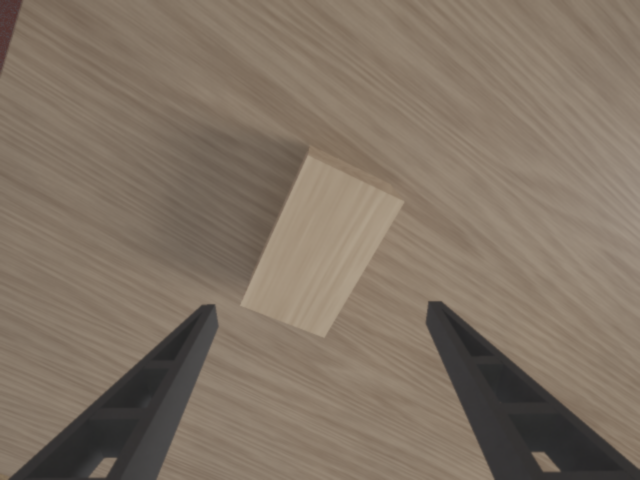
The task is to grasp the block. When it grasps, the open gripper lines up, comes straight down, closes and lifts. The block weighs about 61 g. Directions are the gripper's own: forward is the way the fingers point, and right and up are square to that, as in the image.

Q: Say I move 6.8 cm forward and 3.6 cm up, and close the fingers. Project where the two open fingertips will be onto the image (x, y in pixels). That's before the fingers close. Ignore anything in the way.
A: (248, 159) and (390, 156)

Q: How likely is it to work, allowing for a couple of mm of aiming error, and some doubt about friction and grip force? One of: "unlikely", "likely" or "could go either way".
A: unlikely

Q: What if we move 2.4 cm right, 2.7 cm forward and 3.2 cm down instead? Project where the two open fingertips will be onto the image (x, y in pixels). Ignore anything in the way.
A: (302, 341) and (457, 339)

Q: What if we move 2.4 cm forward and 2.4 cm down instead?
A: (241, 329) and (402, 327)
